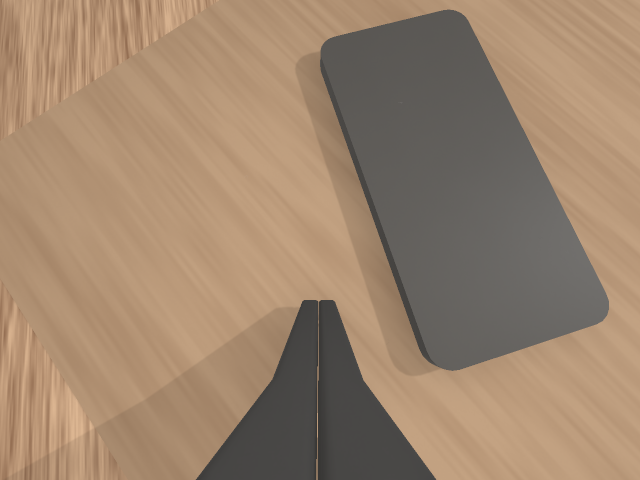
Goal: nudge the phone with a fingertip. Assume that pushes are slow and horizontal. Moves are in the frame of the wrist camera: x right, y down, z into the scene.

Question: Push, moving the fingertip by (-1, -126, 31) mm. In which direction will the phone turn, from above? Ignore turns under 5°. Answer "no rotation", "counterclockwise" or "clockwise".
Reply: no rotation

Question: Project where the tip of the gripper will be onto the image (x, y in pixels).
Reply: (317, 33)
